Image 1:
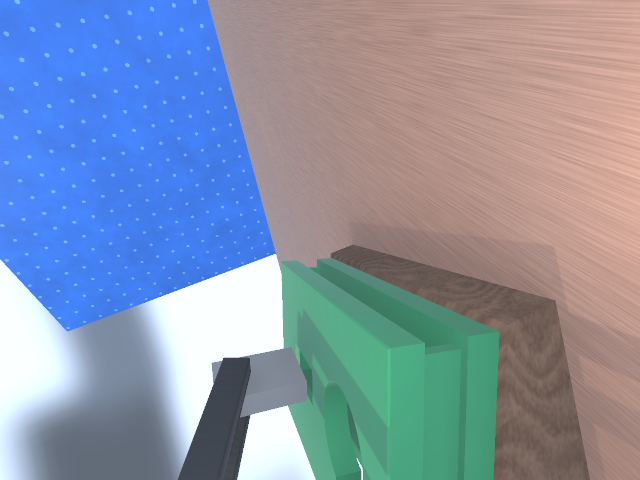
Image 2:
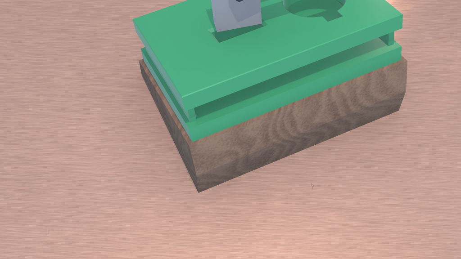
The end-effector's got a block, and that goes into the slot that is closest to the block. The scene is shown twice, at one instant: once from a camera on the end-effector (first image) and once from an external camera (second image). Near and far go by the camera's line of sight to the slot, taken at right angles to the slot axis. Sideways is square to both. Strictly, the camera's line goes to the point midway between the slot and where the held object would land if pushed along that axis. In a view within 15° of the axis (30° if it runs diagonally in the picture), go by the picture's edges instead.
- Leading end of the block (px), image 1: (298, 372)
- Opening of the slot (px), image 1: (303, 371)
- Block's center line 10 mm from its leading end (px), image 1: (272, 377)
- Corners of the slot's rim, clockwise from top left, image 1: (296, 347), (311, 372), (311, 399), (296, 370)
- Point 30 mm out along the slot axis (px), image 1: (223, 384)
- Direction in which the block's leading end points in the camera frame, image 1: [0.94, -0.09, 0.32]
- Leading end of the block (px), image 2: (237, 22)
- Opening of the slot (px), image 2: (237, 27)
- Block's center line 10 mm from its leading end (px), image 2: (235, 4)
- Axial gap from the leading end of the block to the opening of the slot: 2 mm
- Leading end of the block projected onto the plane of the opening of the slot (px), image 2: (238, 26)
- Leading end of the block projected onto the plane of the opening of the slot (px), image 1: (303, 371)
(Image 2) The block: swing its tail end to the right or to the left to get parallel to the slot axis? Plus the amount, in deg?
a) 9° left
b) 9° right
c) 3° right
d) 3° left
d
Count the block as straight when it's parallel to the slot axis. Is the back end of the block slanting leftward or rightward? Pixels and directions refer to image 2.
It slants rightward.
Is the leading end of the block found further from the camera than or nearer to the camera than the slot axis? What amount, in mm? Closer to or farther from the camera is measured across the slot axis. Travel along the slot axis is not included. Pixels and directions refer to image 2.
1 mm further
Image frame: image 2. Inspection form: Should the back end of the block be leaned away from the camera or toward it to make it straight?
The back end should be leaned 2° away from the camera.
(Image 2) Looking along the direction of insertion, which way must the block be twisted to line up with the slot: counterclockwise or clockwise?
counterclockwise
